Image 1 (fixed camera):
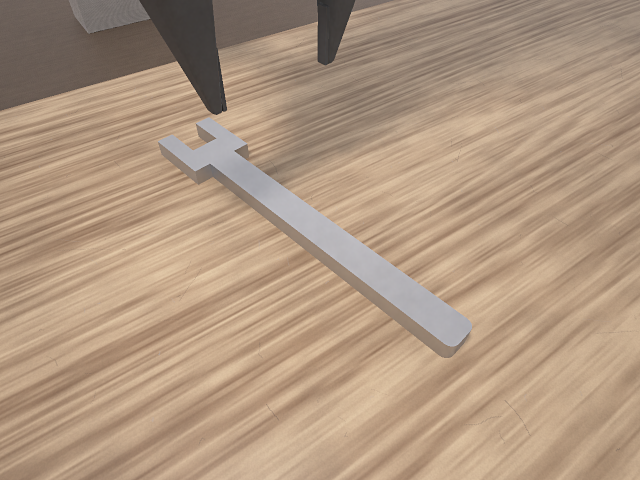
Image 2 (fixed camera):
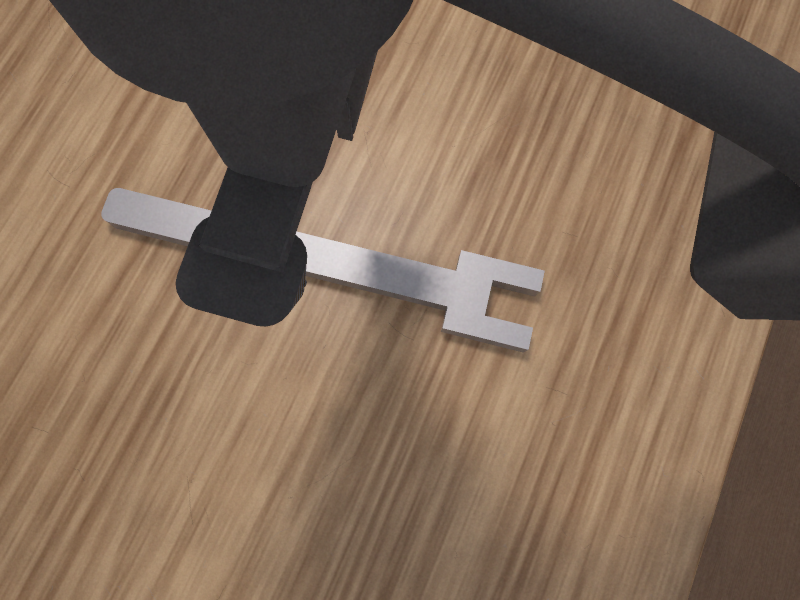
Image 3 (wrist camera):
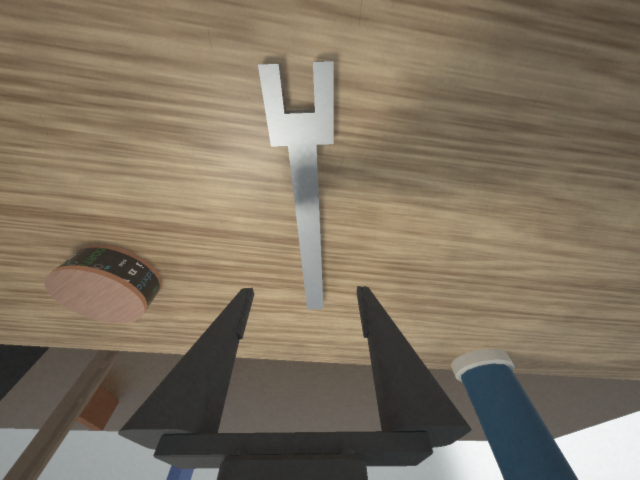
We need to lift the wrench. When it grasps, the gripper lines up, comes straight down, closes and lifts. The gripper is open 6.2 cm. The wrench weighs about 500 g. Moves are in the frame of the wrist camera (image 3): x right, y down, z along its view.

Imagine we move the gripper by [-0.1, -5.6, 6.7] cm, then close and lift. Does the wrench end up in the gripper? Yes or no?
Yes

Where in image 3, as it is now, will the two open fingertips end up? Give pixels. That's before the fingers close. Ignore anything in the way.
[274, 211] and [343, 210]
